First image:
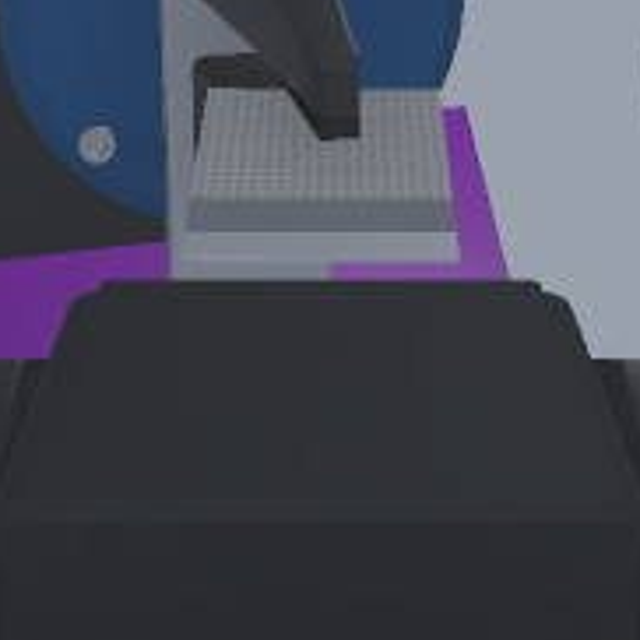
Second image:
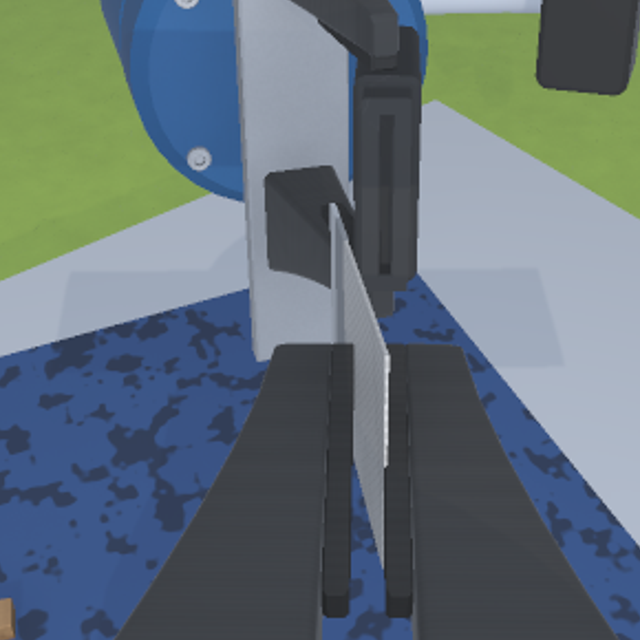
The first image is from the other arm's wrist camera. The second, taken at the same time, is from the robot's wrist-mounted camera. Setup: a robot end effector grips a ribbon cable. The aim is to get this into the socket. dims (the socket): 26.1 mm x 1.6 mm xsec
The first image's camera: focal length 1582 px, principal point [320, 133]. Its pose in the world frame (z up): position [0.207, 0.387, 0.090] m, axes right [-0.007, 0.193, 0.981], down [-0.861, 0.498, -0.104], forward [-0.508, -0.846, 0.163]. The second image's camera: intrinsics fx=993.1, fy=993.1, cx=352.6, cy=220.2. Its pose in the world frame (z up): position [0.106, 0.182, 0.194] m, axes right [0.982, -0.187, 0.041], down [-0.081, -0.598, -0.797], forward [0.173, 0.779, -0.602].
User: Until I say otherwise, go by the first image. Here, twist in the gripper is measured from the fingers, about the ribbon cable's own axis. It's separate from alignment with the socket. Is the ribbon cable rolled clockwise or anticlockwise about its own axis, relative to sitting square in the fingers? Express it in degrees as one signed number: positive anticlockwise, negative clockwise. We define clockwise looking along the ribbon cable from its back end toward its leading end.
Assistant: 0
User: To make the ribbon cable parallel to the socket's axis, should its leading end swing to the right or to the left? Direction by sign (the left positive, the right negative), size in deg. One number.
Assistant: -1
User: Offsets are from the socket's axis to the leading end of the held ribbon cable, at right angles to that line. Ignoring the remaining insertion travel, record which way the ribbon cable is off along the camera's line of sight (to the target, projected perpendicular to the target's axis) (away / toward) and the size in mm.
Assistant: Away, 6.0 mm
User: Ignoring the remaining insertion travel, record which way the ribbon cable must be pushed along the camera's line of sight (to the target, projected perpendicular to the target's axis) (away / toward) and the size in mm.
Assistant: Toward, 6.0 mm
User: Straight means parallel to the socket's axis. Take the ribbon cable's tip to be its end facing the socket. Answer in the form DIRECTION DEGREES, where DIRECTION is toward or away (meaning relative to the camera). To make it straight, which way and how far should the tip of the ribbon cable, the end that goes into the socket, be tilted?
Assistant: toward 12
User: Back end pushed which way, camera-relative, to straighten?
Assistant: Away from the camera.
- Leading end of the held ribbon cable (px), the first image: [320, 258]
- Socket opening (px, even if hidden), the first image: [320, 325]
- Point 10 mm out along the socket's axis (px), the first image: [320, 273]
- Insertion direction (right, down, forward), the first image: [0.00, 0.29, -0.96]
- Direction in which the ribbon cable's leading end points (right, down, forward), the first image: [-0.01, 0.49, -0.87]
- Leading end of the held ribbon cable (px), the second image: [333, 295]
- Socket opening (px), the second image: [385, 199]
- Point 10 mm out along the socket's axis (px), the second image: [384, 229]
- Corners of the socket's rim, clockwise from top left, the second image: [381, 116], [392, 116], [390, 276], [379, 275]
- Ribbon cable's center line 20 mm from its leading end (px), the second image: [361, 388]
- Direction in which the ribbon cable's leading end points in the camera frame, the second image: [-0.16, -0.43, 0.89]
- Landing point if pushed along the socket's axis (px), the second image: [345, 198]
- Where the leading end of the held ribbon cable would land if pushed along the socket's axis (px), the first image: [320, 401]
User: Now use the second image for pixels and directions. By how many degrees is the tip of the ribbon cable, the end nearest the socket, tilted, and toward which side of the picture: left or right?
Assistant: 12° to the left
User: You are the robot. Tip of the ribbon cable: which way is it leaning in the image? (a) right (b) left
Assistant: b
